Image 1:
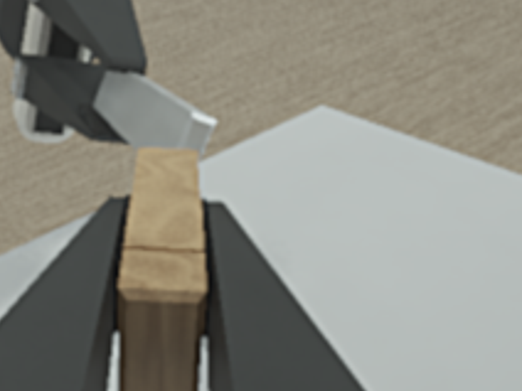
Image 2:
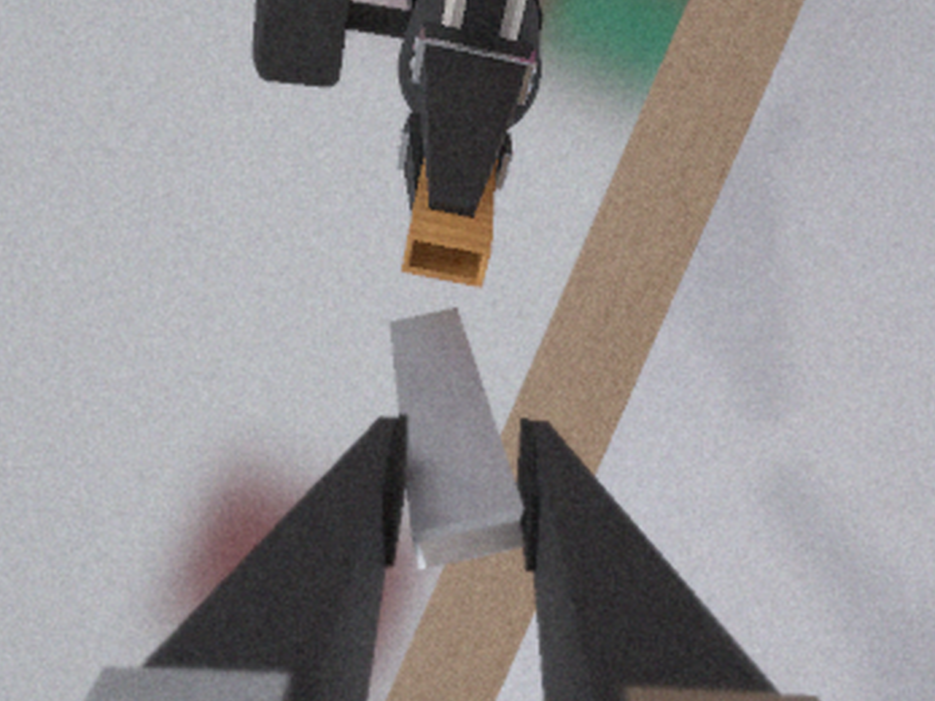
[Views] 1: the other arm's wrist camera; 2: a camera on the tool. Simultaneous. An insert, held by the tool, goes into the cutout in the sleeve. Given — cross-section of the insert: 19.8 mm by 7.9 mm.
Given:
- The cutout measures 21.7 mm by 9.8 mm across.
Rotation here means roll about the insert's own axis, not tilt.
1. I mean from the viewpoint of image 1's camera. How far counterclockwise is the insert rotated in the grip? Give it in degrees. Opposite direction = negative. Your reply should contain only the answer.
-12
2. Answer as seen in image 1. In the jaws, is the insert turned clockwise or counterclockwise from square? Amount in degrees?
Clockwise, 12°
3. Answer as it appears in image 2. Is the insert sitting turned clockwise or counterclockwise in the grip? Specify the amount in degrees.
Counterclockwise, 12°
